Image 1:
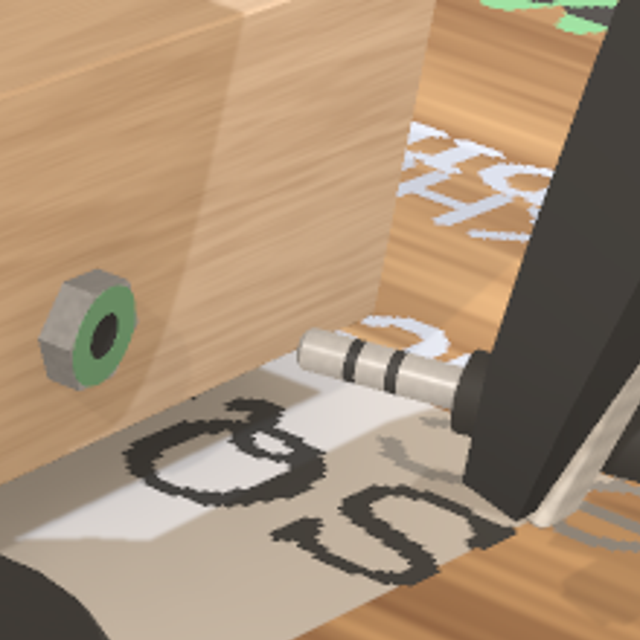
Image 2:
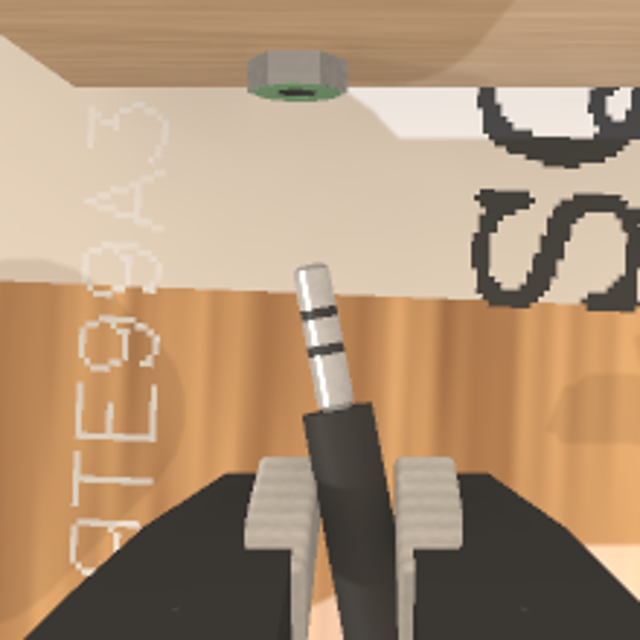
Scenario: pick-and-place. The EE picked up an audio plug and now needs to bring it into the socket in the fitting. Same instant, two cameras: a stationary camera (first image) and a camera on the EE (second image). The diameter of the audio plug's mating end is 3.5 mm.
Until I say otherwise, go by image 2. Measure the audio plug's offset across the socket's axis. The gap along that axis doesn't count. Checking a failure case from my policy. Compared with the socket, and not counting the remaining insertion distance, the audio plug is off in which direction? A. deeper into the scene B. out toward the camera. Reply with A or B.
B

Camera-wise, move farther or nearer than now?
Farther

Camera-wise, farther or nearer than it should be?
Nearer

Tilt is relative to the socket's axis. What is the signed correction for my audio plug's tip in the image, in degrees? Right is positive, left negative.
11°

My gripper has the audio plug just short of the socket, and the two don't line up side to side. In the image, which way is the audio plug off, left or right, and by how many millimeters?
Right, 1.3 mm

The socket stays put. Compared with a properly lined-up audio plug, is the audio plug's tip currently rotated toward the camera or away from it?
The tip is rotated 2° away from the camera.
